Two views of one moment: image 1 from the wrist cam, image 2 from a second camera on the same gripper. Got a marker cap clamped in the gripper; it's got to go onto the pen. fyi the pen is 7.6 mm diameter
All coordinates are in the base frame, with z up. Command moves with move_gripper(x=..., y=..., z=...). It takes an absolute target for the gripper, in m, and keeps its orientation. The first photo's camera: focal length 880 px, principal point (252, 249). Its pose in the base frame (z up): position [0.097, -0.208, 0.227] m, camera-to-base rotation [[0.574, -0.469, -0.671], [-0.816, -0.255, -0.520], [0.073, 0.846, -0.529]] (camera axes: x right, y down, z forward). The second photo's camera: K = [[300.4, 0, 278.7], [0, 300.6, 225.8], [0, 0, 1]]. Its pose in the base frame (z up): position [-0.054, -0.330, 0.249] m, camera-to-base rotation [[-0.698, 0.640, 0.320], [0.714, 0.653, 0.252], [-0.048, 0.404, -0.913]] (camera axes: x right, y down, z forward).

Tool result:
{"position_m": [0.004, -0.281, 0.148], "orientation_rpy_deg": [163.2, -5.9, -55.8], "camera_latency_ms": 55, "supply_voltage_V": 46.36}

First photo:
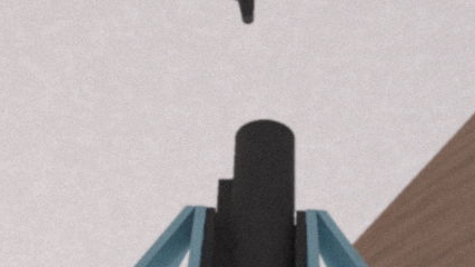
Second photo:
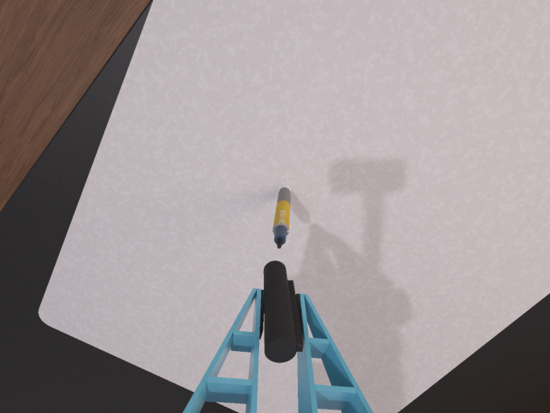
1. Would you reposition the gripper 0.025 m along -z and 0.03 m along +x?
move_gripper(x=0.034, y=-0.281, z=0.123)
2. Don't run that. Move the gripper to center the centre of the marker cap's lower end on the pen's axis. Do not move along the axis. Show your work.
Now at [0.004, -0.281, 0.148]
Move by [0.001, 0.002, 0.000]
x: 0.004 + 0.001 = 0.005
y: -0.281 + 0.002 = -0.279
z: 0.148 + 0.000 = 0.148
Answer: move_gripper(x=0.005, y=-0.279, z=0.148)
